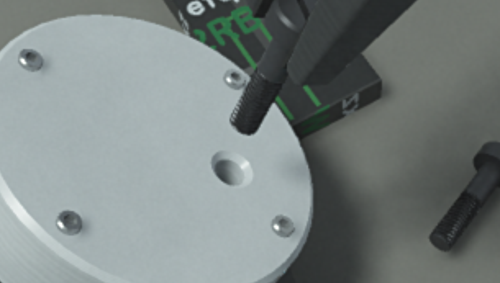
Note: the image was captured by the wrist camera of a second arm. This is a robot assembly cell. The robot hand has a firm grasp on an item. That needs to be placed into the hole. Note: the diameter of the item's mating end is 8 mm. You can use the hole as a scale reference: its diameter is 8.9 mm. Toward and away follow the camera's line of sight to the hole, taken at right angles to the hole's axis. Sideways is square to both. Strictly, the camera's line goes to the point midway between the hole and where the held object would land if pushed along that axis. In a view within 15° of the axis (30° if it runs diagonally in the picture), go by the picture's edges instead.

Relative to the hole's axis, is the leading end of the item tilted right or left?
Right
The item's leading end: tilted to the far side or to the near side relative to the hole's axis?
Near side
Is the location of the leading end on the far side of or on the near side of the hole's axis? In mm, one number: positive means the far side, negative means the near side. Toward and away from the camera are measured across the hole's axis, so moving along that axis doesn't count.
-4.3
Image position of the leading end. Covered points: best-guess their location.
(243,124)
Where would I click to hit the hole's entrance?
(232,168)
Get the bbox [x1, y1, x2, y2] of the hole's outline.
[217, 155, 247, 182]
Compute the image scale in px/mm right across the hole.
3.7
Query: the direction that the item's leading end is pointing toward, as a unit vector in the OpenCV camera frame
[-0.41, 0.54, 0.74]
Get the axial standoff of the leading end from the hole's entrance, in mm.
19.3
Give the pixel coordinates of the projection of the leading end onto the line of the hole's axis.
(262,123)
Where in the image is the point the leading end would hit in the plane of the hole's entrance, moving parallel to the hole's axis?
(214,170)
